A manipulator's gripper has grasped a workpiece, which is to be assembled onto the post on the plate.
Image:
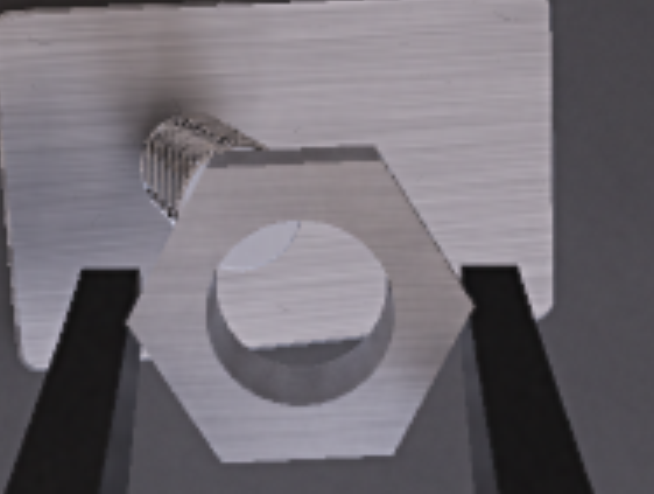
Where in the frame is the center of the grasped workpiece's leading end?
(301, 283)
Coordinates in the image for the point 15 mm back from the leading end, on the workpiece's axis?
(300, 310)
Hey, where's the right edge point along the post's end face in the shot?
(300, 206)
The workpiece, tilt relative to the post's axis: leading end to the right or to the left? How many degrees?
right, 13 degrees
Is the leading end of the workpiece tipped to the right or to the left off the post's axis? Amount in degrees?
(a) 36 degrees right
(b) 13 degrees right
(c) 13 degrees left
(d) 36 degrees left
b
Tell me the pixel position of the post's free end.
(242, 208)
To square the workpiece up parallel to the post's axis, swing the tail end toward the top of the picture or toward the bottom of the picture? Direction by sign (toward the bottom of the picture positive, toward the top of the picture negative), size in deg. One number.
1
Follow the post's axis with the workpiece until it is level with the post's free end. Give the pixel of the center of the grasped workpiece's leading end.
(231, 217)
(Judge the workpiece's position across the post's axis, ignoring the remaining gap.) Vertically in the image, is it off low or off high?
Low
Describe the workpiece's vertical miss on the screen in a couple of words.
Too far down
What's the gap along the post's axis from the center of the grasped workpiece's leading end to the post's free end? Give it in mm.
Unclear when looking along the axis: probably 41 to 63 mm. A look from the side would help.
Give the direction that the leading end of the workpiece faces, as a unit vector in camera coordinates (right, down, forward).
[-0.02, -0.18, 0.98]
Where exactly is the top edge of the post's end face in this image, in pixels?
(241, 148)
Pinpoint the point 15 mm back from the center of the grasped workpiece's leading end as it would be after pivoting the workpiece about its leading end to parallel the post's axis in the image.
(331, 311)
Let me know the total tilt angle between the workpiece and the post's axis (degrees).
13 degrees
